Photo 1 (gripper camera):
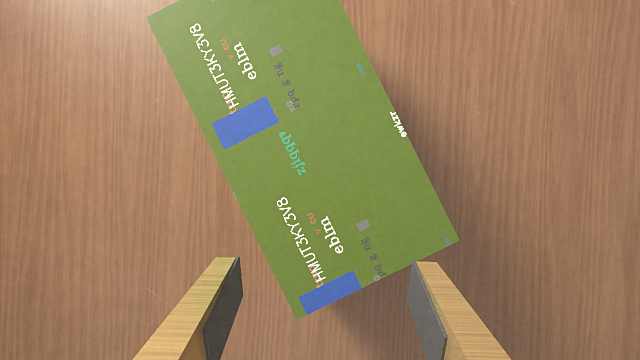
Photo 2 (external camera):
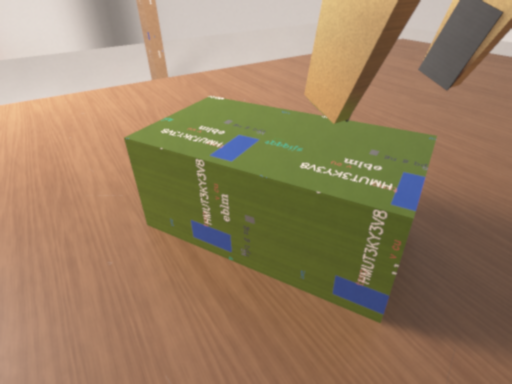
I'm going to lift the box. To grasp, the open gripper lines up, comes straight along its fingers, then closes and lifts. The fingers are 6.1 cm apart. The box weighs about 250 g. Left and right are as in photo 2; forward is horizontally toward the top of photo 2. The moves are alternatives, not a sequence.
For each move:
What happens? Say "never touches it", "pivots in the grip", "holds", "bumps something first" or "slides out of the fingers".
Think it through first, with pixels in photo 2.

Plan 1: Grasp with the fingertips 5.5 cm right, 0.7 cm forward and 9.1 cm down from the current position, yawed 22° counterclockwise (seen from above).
Open fingertips: [434, 275] and [455, 215]
Their height above the table: 1.7 cm
Way in: clear.
Between the pads: nothing. They close 1.1 cm to the side of it.
Answer: never touches it

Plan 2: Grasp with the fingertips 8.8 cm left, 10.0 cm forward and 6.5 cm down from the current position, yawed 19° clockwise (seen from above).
Open fingertips: [176, 142] and [253, 132]
Their height above the table: 4.3 cm
Way in: a finger hits the box at [258, 110].
Answer: bumps something first
